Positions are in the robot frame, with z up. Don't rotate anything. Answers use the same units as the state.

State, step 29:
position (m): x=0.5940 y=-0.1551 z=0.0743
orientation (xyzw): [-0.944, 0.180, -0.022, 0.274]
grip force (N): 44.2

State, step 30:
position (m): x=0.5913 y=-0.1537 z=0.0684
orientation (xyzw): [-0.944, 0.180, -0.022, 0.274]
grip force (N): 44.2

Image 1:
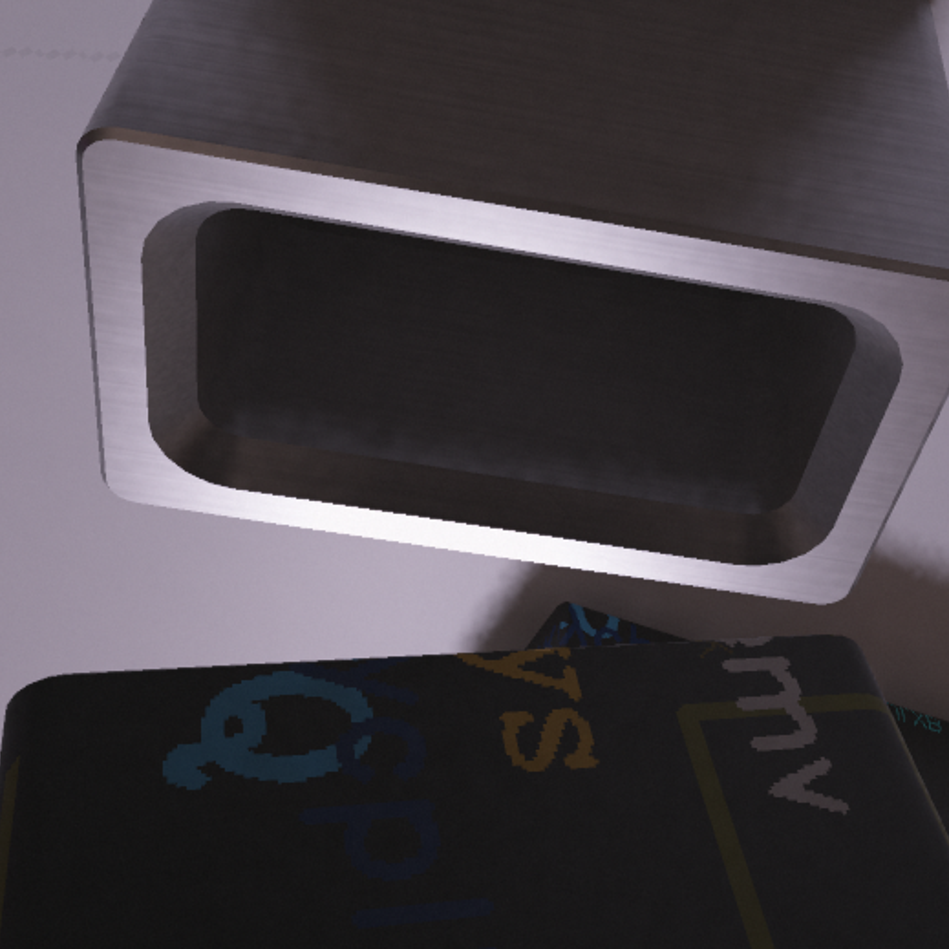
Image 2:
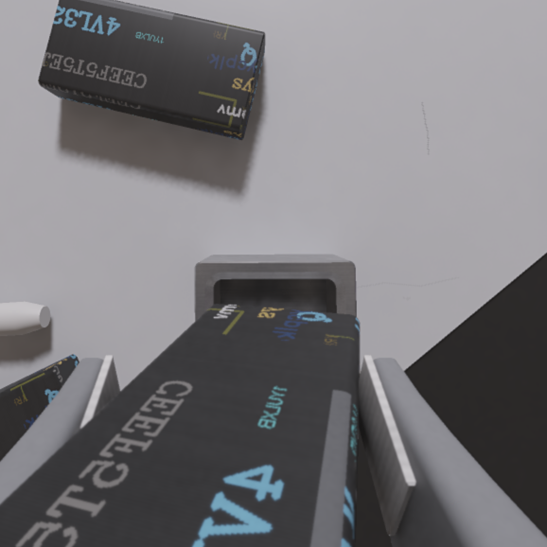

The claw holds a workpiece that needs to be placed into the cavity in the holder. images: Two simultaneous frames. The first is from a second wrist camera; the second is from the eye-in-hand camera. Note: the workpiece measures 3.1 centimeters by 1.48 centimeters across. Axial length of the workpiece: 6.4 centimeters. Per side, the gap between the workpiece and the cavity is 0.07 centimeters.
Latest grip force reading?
44.2 N
